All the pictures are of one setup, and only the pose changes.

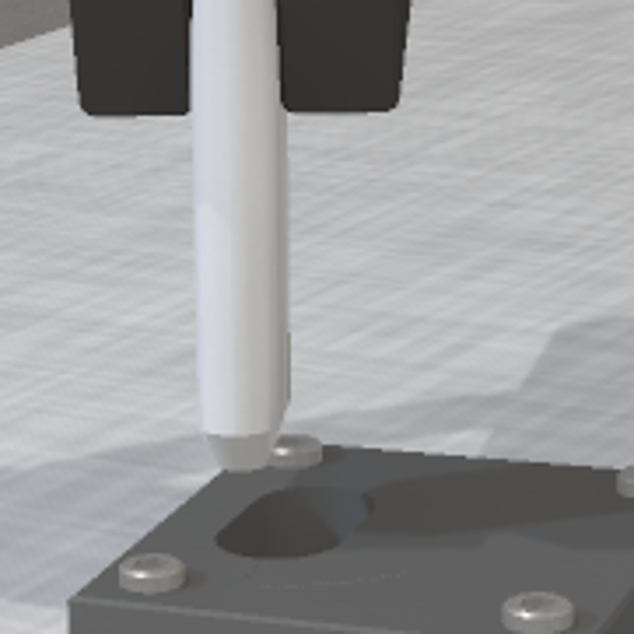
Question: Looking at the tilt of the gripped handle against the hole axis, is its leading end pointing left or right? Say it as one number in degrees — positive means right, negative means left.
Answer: 0

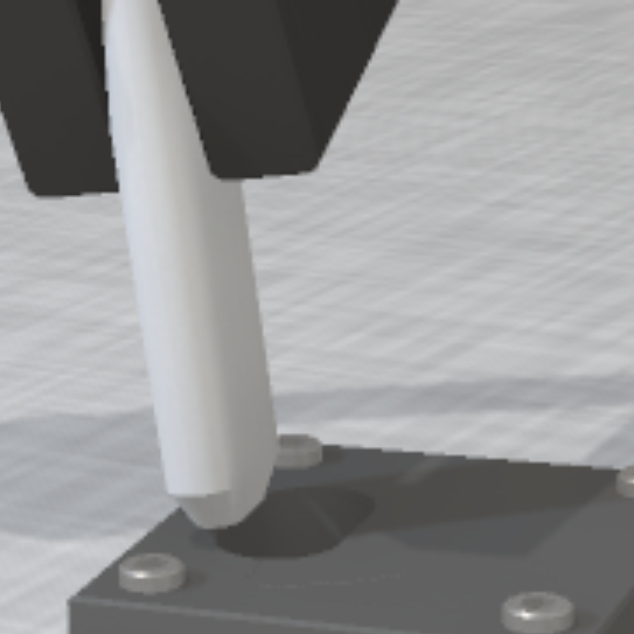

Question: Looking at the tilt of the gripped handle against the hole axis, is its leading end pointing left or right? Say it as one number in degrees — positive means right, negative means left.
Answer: 7

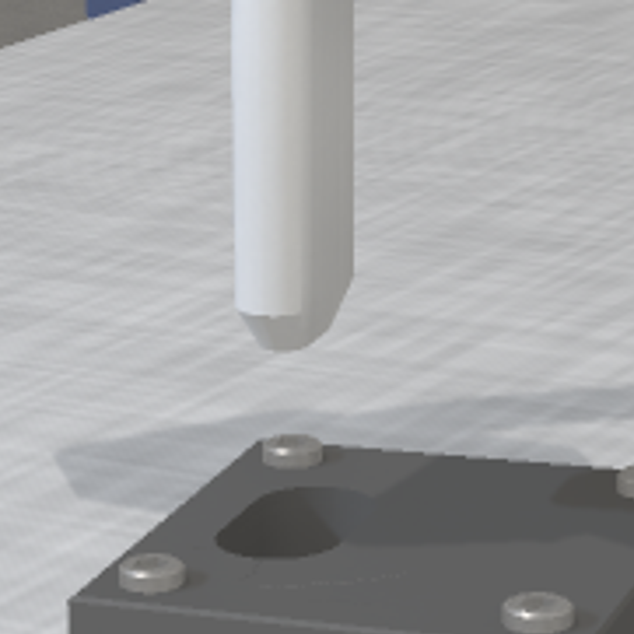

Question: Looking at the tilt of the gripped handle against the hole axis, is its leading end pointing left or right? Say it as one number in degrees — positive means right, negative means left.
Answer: 0

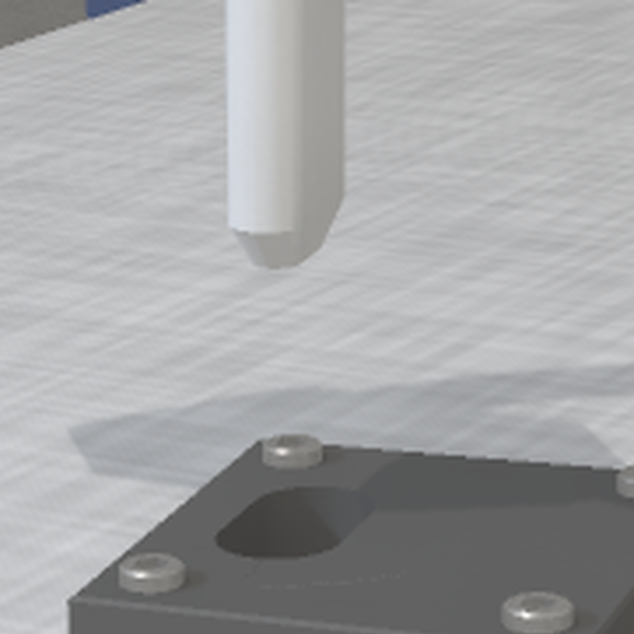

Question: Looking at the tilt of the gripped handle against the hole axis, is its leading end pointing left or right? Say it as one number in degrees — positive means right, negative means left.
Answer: 0

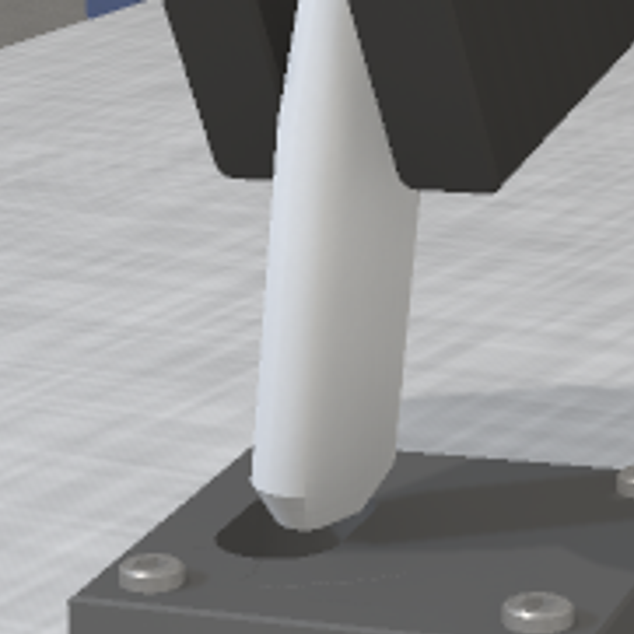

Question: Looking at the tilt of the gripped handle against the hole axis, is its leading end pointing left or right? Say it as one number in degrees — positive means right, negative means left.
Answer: -5

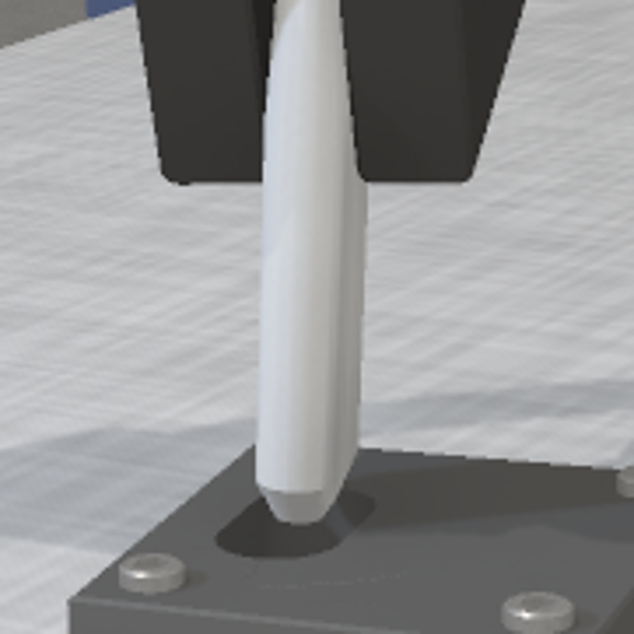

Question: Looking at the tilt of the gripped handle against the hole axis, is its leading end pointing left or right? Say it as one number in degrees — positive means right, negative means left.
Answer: -2

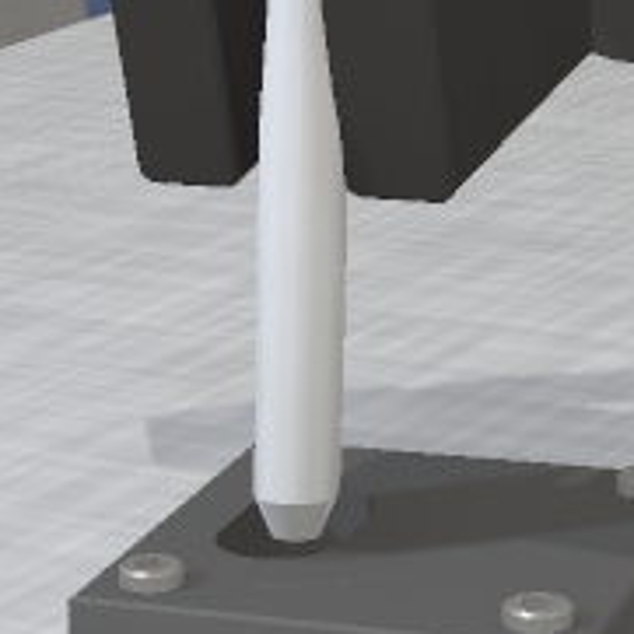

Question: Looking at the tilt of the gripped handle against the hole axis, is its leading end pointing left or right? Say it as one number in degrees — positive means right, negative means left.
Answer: -1
